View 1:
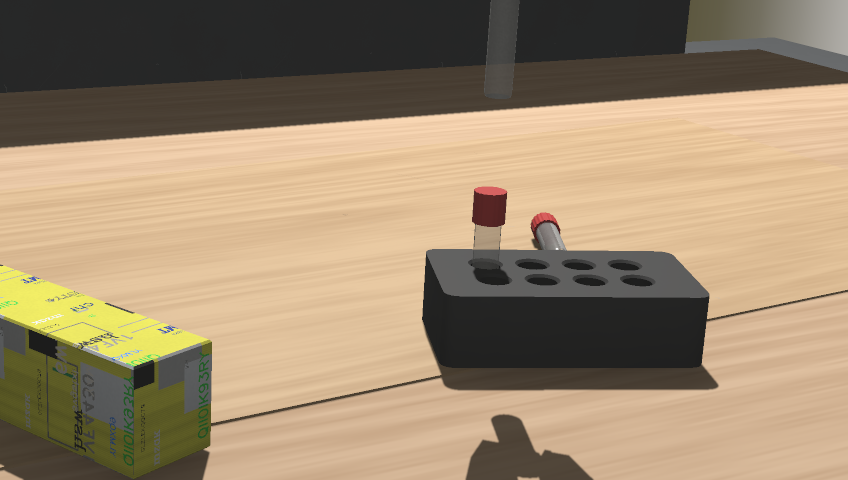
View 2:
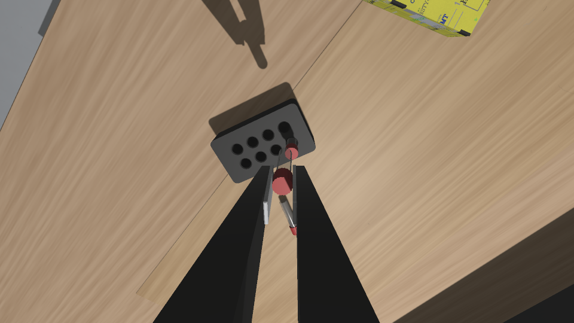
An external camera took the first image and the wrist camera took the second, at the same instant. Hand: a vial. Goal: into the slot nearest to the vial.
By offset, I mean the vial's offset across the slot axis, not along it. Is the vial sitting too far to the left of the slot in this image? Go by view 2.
No
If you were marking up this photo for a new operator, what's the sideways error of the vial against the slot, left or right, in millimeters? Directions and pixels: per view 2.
Right, 2.9 mm
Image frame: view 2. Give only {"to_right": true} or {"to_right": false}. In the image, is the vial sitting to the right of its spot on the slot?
{"to_right": true}
